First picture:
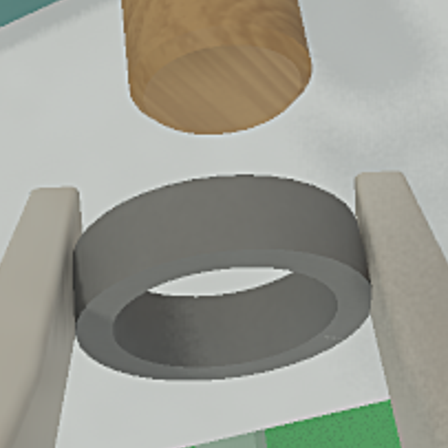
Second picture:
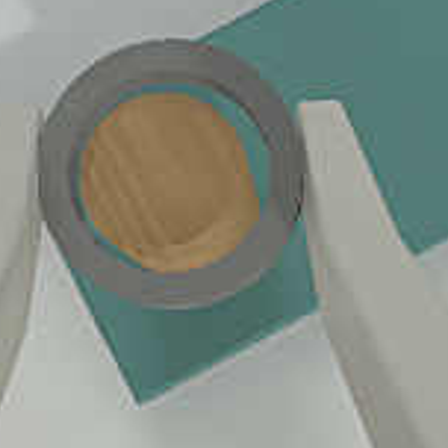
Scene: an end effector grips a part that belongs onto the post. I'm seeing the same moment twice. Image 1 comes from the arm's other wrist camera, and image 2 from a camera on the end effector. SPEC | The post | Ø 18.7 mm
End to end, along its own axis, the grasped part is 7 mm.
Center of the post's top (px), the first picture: (222, 91)
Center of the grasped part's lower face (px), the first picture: (215, 247)
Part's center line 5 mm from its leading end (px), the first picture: (222, 302)
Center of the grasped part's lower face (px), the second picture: (174, 178)
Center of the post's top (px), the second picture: (162, 174)
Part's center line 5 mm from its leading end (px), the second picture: (170, 172)
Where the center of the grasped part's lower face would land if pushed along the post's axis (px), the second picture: (188, 199)
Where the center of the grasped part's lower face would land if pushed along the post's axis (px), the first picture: (193, 79)
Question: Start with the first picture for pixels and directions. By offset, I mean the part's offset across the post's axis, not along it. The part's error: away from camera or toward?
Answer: Toward the camera.
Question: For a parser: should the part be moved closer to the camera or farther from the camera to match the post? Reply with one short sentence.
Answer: It should be moved farther from the camera.
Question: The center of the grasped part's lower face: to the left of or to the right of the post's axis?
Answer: Left
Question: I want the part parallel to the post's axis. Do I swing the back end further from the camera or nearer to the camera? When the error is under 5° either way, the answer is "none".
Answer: none
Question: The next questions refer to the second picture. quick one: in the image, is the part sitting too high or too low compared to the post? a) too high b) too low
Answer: b
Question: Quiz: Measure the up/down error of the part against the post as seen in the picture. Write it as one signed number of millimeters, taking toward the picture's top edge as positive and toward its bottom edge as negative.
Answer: -3 mm
